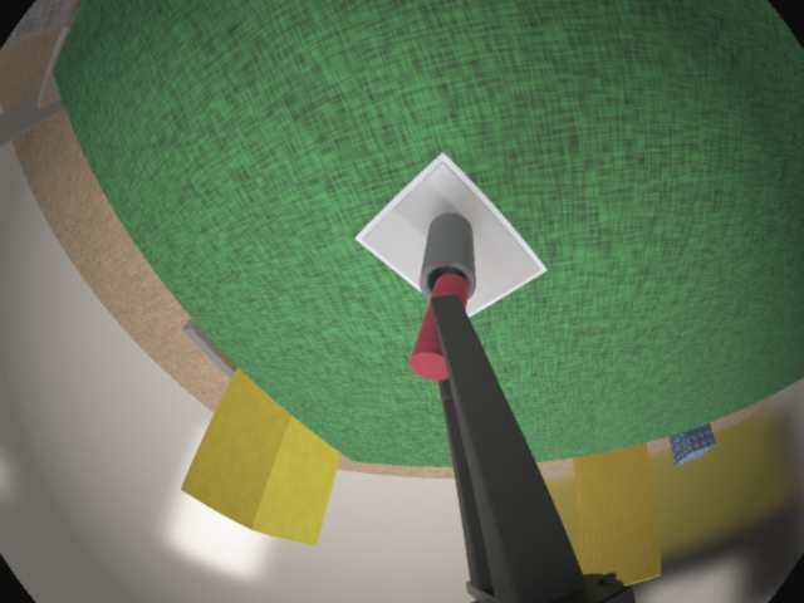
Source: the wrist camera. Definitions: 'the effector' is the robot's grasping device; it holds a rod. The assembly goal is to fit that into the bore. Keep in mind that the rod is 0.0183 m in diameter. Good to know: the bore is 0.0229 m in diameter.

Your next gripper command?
Swing the rod's tail end 7 degrees right, pivoting on its leading end. Move the rod 2.5 mm left and 2.8 mm away from the camera. Then guide it straight in.
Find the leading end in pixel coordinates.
(452, 288)
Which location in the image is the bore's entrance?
(447, 285)
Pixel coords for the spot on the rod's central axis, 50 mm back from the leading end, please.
(432, 363)
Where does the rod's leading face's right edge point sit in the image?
(469, 290)
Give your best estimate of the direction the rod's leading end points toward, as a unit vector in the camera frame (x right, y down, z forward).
[0.28, -0.64, 0.71]
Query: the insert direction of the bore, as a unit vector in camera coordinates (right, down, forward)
[0.16, -0.67, 0.72]
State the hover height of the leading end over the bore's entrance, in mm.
5.6 mm
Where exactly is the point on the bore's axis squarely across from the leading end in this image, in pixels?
(447, 291)
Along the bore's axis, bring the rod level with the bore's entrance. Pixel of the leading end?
(452, 281)
